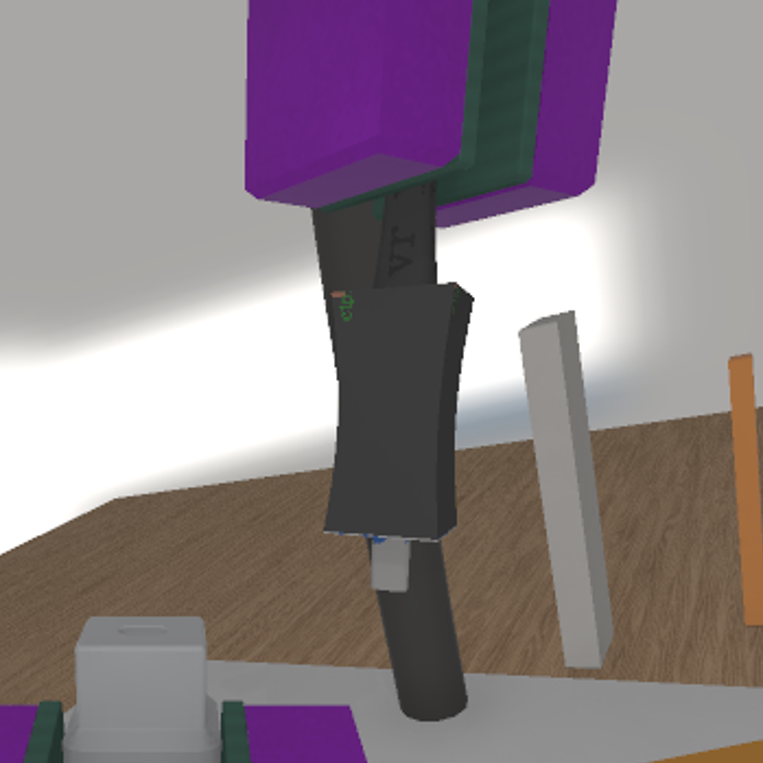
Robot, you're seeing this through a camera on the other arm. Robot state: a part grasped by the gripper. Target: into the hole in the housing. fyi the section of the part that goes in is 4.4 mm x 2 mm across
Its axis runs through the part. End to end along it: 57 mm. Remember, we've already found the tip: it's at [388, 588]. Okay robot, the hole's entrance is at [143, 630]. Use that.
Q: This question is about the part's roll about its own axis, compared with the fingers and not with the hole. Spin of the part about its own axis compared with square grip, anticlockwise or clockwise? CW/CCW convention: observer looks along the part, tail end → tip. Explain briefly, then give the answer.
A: Across its tip, its midline runs from [370, 586] to [406, 590]
Square in the fingers, that would run from [375, 585] to [402, 592]
So it's rolled about 31° anticlockwise
Answer: Anticlockwise
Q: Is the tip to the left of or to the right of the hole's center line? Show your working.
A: Tip at [388, 588], hole at [143, 630]
Gap along the axis ≈ 0.2 mm
Pushed straight in, it lands at [388, 590]
Its miss has a component of 241.9 px to the right
Scale that way ≈ 9.15 px/mm
Offset = 241.9 / 9.15 = 26.4 mm
Answer: Right
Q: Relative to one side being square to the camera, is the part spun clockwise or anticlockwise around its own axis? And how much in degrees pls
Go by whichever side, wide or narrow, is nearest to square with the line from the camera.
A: 14° clockwise
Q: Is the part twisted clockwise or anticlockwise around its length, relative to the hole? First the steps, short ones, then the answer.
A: Across its tip, its midline runs from [370, 586] to [406, 590]
Matched to the hole, that would run from [370, 588] to [406, 588]
So it's rolled about 29° clockwise
Answer: Clockwise
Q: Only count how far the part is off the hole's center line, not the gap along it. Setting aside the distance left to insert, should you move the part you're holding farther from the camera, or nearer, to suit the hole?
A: Nearer
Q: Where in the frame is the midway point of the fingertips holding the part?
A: [416, 197]
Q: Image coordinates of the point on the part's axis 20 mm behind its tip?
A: [398, 418]
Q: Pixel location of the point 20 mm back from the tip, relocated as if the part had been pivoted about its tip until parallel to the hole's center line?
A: [400, 418]
